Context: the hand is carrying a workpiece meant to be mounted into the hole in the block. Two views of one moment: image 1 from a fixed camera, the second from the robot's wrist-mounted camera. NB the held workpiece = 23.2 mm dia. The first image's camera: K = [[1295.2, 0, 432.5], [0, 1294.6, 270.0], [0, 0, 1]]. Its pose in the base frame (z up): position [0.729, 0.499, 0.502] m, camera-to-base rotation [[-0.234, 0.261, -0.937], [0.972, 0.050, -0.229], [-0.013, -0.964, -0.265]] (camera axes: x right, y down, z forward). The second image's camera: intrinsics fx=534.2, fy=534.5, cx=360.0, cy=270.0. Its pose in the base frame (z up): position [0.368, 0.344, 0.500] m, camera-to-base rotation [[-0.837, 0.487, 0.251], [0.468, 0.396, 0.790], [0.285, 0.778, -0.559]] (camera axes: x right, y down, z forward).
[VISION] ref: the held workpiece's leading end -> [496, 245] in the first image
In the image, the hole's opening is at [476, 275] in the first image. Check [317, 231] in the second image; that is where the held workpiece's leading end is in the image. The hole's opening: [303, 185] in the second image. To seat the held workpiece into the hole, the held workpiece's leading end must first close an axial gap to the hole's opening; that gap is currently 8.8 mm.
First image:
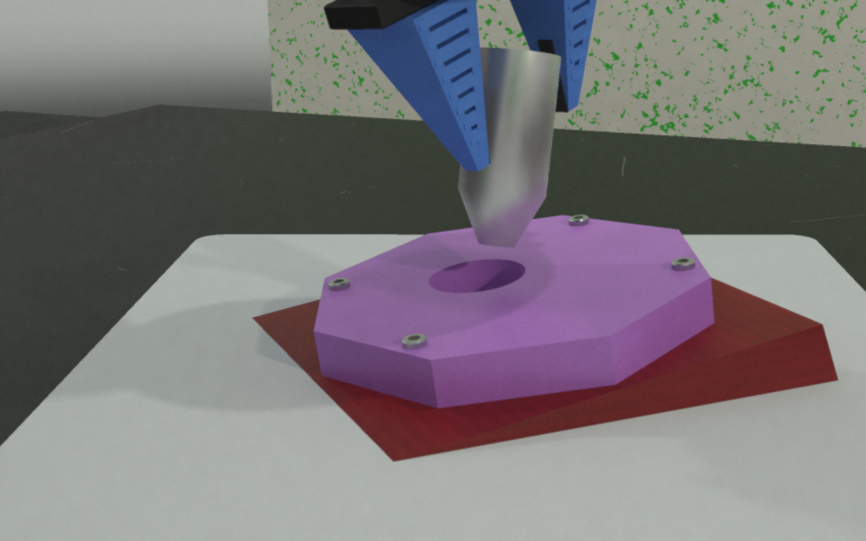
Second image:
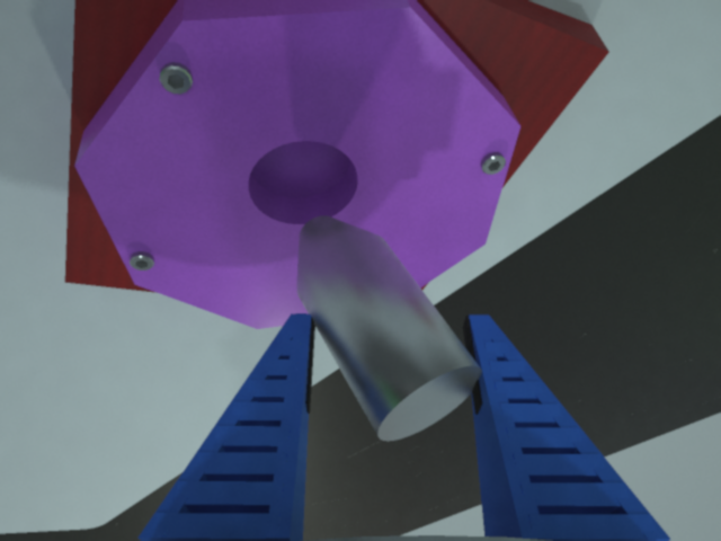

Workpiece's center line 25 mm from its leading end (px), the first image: [506, 150]
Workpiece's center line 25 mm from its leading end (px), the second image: [367, 307]
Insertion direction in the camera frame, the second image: [-0.16, -0.77, 0.62]
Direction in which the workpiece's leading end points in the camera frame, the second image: [-0.47, -0.69, 0.54]
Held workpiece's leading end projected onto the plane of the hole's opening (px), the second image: [313, 205]
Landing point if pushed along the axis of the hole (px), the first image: [500, 276]

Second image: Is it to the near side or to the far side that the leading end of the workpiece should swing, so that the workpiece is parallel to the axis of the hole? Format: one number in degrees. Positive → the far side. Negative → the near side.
2

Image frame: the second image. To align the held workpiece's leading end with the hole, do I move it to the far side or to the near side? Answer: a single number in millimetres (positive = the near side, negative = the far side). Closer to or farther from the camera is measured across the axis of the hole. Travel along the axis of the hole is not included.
6.9

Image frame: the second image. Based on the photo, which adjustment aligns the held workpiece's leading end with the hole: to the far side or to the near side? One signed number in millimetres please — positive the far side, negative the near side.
-6.9

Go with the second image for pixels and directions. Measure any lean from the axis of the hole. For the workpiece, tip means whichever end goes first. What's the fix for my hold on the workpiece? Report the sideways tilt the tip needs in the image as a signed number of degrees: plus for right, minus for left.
19°

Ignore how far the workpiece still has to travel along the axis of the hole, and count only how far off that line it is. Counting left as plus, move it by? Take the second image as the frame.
1.5 mm

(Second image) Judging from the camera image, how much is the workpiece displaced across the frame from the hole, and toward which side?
1.5 mm toward the right

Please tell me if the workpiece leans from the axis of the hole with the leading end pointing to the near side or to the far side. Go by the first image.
Near side

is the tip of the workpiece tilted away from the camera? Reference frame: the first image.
no
